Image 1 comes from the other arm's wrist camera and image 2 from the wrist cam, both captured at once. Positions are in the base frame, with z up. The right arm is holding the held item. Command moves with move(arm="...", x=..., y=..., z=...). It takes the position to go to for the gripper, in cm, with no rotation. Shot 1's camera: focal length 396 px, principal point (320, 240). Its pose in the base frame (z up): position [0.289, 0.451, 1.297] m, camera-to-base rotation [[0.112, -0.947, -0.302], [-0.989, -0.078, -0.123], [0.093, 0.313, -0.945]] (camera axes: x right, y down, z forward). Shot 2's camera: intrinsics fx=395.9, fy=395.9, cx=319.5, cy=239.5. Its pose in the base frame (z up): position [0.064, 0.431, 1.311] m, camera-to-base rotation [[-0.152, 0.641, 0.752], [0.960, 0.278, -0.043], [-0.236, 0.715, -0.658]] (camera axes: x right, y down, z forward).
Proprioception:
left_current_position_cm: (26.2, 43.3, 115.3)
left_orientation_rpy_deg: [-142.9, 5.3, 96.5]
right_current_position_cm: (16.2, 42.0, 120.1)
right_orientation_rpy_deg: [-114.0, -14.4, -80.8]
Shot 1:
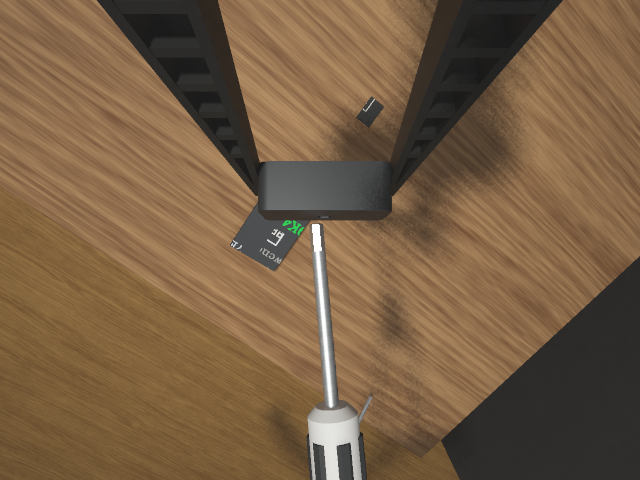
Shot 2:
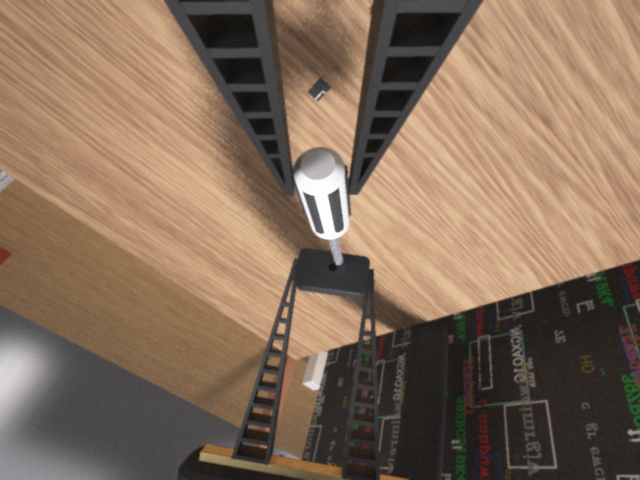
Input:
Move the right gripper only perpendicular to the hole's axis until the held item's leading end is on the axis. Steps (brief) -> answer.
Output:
Now at (16.2, 42.0, 120.1)
Move by (0.2, -0.3, 0.3)
x: 16.2 + 0.2 = 16.4
y: 42.0 - 0.3 = 41.7
z: 120.1 + 0.3 = 120.4
Final answer: move(arm="right", x=16.4, y=41.7, z=120.4)
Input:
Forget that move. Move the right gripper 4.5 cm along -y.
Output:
move(arm="right", x=16.2, y=37.5, z=120.1)
